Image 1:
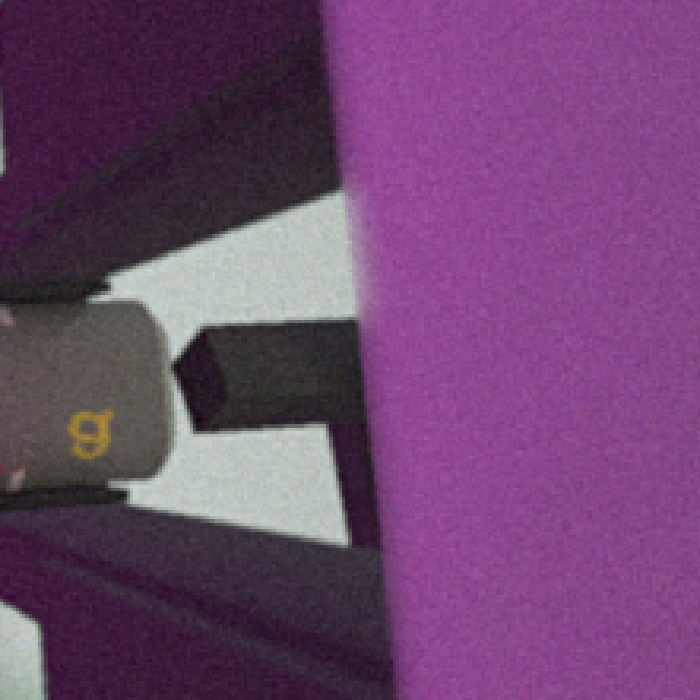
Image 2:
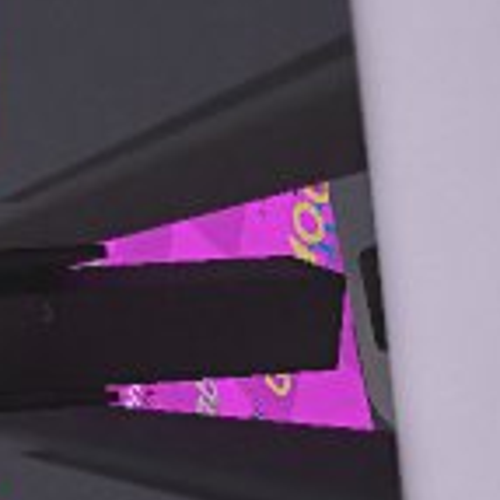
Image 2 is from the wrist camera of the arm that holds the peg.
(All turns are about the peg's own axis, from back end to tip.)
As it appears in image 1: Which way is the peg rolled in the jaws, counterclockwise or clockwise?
Counterclockwise
